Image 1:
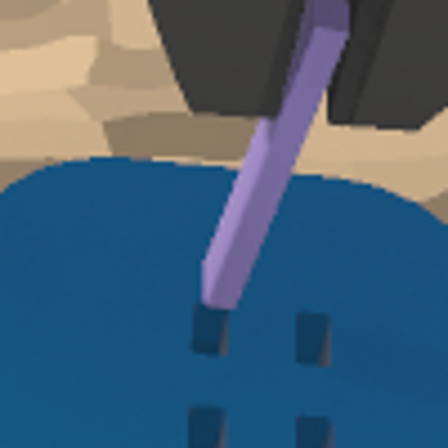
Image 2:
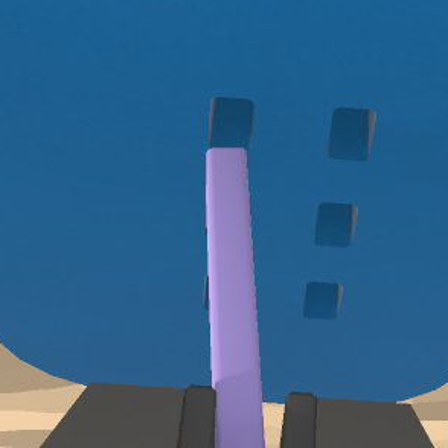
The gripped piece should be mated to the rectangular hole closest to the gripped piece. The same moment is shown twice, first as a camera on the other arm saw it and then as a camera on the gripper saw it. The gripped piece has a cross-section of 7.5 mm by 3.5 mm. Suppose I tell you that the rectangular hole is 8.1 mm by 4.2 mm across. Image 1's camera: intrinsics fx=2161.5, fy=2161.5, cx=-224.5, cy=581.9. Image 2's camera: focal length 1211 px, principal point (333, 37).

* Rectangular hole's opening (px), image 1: (210, 328)
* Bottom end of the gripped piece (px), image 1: (220, 284)
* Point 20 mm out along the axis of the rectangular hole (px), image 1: (240, 201)
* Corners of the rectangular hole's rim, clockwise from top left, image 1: (192, 300), (229, 304), (228, 357), (190, 353)
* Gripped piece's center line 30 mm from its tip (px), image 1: (305, 71)
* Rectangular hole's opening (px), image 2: (231, 124)
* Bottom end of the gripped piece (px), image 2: (225, 174)
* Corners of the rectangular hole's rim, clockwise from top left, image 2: (210, 96), (254, 99), (250, 152), (208, 148)
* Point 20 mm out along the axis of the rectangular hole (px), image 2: (210, 308)
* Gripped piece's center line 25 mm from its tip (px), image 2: (237, 424)
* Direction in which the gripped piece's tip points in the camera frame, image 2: [-0.10, -0.69, 0.71]
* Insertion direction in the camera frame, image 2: [0.03, -0.73, 0.68]
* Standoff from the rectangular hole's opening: 6 mm
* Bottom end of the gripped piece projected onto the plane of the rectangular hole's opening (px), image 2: (231, 120)
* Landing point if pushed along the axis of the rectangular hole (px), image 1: (210, 323)
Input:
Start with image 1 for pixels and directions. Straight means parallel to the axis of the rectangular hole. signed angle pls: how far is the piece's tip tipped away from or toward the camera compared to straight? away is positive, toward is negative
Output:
-4°
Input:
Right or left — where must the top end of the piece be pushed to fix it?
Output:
It must be pushed to the left.
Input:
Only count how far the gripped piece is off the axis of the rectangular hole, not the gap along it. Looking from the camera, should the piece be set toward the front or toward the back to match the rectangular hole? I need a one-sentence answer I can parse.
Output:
It should be set toward the front.
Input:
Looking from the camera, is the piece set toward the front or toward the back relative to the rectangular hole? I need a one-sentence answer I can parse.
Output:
It is set toward the back.
